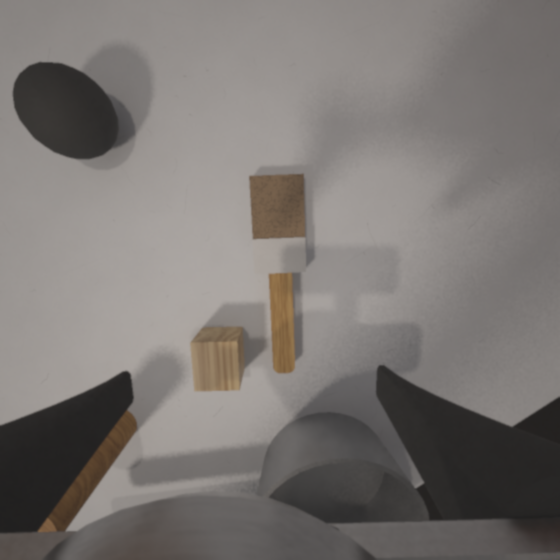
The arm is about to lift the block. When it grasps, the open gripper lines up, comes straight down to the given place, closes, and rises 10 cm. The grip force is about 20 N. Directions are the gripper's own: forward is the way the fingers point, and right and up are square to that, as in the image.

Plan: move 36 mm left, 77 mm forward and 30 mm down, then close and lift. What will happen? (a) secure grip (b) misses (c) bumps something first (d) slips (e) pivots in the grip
b

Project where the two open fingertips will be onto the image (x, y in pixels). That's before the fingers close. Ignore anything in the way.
(144, 365) and (284, 361)

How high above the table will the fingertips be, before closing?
34 mm
